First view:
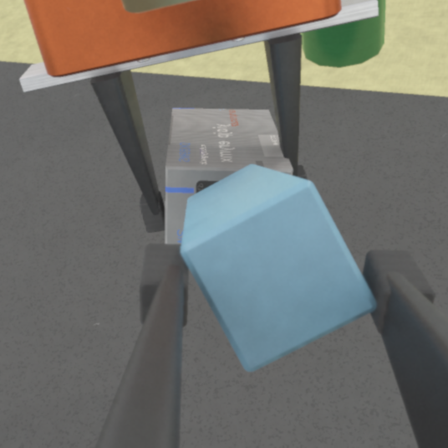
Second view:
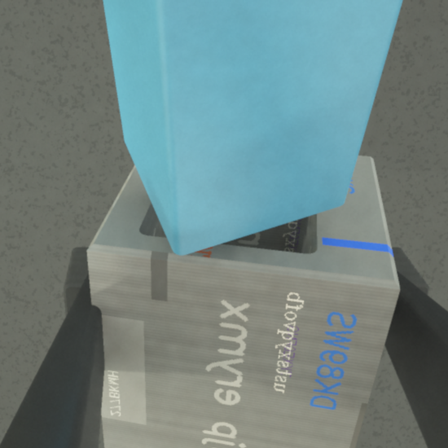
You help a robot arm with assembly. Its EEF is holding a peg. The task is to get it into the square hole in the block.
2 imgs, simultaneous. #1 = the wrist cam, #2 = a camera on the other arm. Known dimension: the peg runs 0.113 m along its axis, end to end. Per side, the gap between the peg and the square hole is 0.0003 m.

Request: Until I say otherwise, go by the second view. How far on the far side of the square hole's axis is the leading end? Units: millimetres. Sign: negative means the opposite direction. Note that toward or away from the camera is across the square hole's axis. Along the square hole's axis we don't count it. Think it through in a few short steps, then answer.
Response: The second view: leading end at [227, 172], square hole at [233, 200]
The first view: leading end at [237, 213], square hole at [232, 215]
Let g be the gap along the axis, d the offset away from the second view's camera, and s the offset to the right in the second view
s ≈ -1.5 mm
In the second view it looks 4.7 mm out along the axis: 0.87 g + 0.5 d = 4.7
In the first view it looks -0.4 mm out along the axis: 0.44 g + 0.89 d - 0.09 s = -0.4
Solving: g = 8.0 mm, d = -4.6 mm
Answer: -4.6
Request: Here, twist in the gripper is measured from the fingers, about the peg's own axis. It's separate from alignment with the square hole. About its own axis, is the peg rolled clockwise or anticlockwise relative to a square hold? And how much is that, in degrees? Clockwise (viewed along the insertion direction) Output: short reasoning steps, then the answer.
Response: Across its leading end, its midline runs from [153, 194] to [298, 151]
Square in the fingers, that would run from [151, 164] to [306, 180]
So it's rolled about 30° anticlockwise
Answer: anticlockwise, 30°
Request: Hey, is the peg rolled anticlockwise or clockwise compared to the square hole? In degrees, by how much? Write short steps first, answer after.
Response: Across its leading end, its midline runs from [153, 194] to [298, 151]
Matched to the square hole, that would run from [151, 164] to [306, 180]
So it's rolled about 30° anticlockwise
Answer: anticlockwise, 30°
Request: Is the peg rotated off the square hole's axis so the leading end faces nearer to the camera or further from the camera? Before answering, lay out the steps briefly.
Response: If it were straight, the peg would be seen about 63° from end-on
It's seen about 44° from end-on
Its back end leans 63 - 44 = 19° nearer to the camera, so its leading end points further from the camera
Answer: further
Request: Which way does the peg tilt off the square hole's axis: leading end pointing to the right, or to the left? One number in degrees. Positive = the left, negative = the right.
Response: -1
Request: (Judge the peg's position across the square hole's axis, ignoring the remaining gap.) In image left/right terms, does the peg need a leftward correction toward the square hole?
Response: No
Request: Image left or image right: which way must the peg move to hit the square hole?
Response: Image right
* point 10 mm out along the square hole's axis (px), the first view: [234, 227]
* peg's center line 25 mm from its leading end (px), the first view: [242, 222]
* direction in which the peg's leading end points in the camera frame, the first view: [0.06, -0.10, 0.99]
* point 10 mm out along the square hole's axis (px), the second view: [237, 150]
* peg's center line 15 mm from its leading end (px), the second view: [230, 103]
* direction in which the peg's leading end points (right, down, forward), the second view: [0.08, 0.61, 0.79]
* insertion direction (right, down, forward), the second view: [0.01, 0.84, 0.55]
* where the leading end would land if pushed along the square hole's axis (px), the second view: [224, 212]
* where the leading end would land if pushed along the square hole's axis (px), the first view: [236, 205]
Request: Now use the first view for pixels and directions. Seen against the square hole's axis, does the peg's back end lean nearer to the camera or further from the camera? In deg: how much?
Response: nearer, 19°
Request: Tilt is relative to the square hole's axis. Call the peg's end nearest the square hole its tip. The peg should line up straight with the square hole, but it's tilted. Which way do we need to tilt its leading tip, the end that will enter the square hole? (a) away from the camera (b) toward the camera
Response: b
